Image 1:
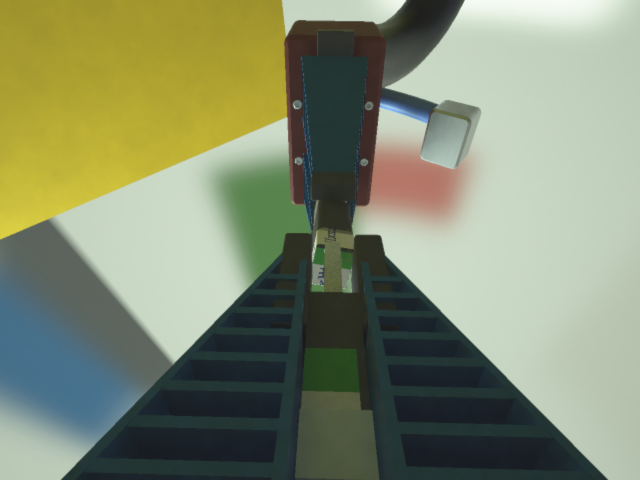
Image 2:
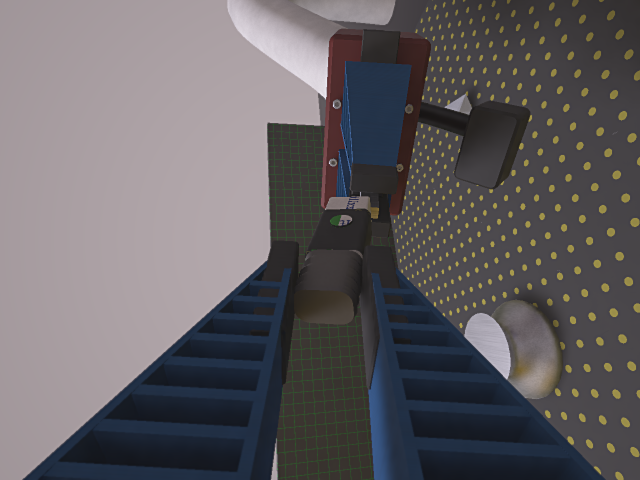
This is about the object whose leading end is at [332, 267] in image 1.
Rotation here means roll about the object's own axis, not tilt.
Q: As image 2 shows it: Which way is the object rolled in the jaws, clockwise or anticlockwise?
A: Anticlockwise
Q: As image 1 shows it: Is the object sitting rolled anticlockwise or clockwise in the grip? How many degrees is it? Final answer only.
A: Clockwise, 10°
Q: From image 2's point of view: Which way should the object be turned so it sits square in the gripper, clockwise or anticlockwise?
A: Clockwise
